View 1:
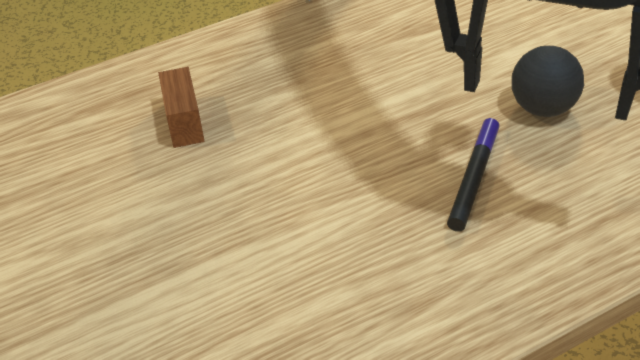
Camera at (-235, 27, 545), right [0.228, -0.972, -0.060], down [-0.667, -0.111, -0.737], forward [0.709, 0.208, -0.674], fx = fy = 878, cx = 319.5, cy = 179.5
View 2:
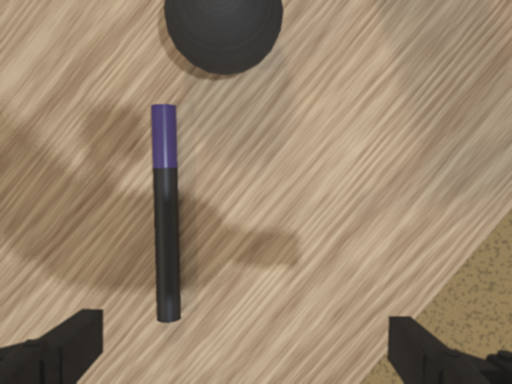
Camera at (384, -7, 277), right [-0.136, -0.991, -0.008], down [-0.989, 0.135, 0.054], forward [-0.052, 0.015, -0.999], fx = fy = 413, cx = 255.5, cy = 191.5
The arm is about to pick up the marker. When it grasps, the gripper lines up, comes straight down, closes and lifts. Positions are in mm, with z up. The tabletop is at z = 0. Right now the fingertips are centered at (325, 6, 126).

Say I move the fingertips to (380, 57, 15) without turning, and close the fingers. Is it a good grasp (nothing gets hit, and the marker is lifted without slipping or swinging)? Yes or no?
No

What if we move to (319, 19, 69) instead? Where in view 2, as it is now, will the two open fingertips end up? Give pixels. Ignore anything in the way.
(123, 301) and (330, 306)
